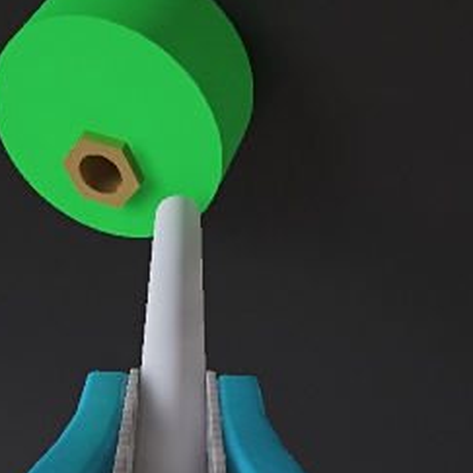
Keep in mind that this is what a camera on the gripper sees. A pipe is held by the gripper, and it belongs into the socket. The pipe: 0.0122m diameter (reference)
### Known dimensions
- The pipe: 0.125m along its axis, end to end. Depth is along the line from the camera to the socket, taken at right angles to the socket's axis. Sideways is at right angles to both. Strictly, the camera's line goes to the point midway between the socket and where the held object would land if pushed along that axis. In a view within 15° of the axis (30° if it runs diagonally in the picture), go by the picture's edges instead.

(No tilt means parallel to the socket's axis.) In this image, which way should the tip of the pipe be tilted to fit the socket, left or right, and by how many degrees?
Right, 8 degrees

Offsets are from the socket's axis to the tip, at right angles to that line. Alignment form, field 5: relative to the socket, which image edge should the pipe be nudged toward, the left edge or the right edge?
Left edge

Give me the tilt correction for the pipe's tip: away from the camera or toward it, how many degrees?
Toward the camera, 24°

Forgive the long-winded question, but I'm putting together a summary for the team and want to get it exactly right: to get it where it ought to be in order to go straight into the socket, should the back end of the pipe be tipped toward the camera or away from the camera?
Away

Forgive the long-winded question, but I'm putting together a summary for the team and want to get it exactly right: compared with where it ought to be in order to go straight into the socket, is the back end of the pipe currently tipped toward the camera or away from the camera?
Toward
